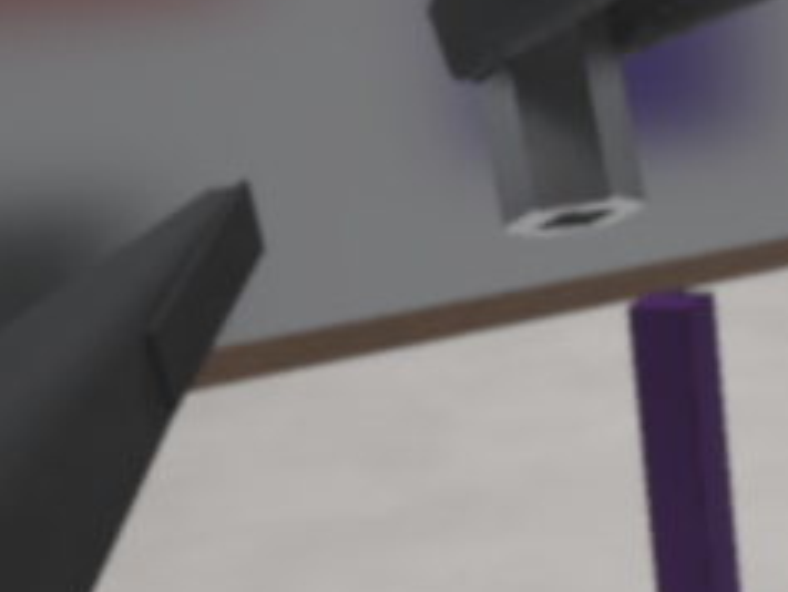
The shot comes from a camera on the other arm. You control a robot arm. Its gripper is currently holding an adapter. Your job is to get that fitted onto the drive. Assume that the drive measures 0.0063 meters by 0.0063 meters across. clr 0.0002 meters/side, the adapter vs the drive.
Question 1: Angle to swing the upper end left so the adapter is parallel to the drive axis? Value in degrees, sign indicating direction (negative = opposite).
-5
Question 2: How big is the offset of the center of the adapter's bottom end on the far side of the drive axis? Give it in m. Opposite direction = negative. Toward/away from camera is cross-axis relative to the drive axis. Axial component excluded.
+0.012
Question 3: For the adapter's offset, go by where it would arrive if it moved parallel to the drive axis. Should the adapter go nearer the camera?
Yes
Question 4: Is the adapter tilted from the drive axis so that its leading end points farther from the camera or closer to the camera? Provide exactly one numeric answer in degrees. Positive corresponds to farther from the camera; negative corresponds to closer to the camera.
-20
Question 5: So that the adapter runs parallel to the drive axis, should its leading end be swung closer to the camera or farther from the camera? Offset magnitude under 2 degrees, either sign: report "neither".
Farther
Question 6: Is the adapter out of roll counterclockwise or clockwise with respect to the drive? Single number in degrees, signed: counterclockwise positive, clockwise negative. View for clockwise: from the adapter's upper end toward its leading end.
-26
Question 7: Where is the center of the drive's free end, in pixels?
x=671, y=299
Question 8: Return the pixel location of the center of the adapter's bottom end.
x=575, y=219
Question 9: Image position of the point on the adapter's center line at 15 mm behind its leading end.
x=549, y=79
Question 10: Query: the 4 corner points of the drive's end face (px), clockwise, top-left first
x=624, y=306, x=657, y=290, x=716, y=291, x=686, y=308
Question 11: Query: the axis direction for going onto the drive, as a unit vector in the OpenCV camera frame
[0.09, 0.98, 0.16]
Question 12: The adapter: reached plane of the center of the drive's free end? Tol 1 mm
No
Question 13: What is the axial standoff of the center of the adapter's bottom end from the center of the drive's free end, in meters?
0.006 m
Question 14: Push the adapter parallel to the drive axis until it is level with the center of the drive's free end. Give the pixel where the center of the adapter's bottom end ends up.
x=582, y=281
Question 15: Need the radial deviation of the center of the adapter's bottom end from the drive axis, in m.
0.015 m
